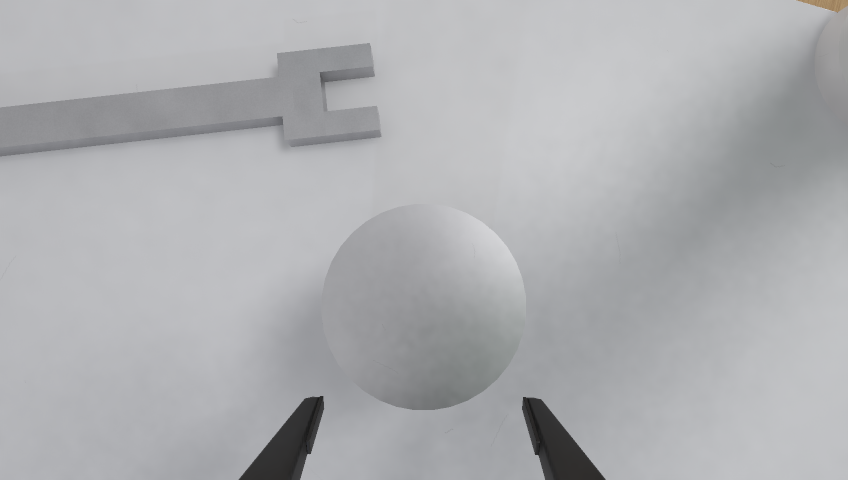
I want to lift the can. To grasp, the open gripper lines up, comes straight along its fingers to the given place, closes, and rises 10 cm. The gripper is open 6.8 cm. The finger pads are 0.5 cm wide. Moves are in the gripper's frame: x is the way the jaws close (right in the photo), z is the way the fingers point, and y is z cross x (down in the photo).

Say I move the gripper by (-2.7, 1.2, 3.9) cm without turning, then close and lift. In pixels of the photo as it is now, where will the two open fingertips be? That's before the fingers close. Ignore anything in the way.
(279, 366) and (438, 367)

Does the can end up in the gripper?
No

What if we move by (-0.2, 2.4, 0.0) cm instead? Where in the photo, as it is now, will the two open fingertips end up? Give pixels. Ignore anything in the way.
(322, 456) and (511, 457)

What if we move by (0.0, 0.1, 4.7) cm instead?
(345, 333) and (501, 334)

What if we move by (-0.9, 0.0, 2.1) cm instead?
(310, 366) and (488, 367)

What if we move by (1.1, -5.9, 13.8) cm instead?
(384, 158) and (503, 158)
